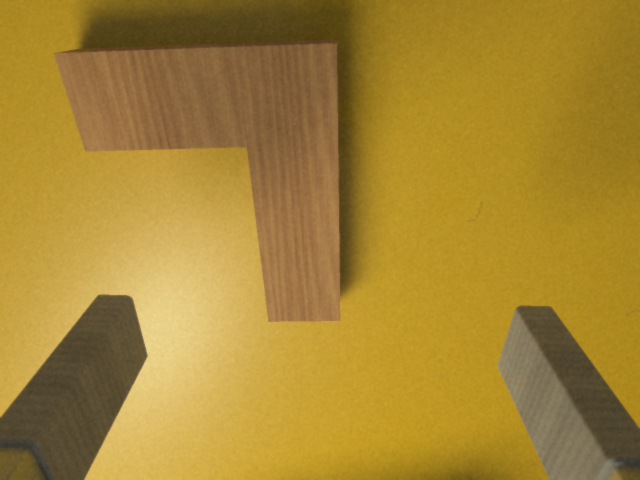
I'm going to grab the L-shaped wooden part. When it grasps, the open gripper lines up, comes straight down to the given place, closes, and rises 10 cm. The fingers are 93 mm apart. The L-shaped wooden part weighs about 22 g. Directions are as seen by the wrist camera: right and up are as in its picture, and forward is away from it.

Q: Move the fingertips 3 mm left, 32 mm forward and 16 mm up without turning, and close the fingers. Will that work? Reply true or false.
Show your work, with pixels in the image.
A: Open fingertips: (172, 258) and (452, 265)
Their height above the table: 5 mm
Way in: clear.
The fingers overlap it by 6 mm from their tips.
Width at the pads: 25 mm
Once gripped, the pads press on it head-on.
Weight: about 22 g
Center of mass: (255, 167), 35 mm horizontally from the middle of where it's gripped
The pads can hold that.
Answer: true
